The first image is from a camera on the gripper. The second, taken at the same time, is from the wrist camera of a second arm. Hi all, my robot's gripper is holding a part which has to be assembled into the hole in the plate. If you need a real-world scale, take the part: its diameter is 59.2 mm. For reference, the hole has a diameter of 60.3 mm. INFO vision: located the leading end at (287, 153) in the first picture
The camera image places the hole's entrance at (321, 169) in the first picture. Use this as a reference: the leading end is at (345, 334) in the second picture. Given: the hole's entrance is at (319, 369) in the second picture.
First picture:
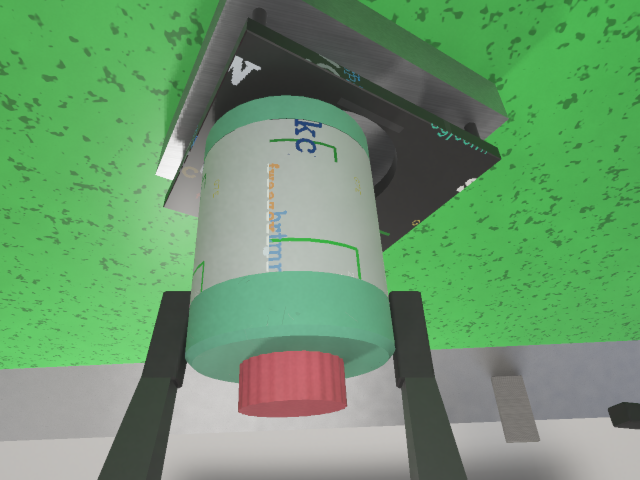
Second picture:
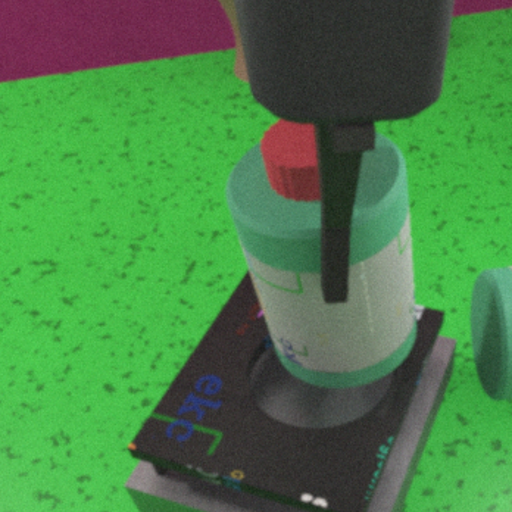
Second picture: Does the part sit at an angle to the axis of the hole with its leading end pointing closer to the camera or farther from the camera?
farther
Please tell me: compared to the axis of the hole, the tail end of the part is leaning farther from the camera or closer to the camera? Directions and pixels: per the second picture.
closer
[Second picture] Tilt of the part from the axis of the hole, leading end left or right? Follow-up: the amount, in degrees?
5° right
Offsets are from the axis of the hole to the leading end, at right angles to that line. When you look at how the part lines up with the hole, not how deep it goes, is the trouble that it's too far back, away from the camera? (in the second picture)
Yes
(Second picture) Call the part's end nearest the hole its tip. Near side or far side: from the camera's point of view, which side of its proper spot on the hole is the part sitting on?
Far side
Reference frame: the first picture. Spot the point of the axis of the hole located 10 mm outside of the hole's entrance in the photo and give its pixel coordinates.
(322, 188)
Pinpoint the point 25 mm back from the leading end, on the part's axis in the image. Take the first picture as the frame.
(288, 209)
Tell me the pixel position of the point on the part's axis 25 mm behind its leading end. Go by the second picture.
(337, 291)
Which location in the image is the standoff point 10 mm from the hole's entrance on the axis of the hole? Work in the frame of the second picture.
(317, 352)
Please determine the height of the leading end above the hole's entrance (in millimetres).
4
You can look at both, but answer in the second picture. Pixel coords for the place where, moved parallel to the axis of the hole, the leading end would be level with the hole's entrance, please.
(346, 341)
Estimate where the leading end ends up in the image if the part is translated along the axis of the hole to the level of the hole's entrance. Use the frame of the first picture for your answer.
(287, 145)
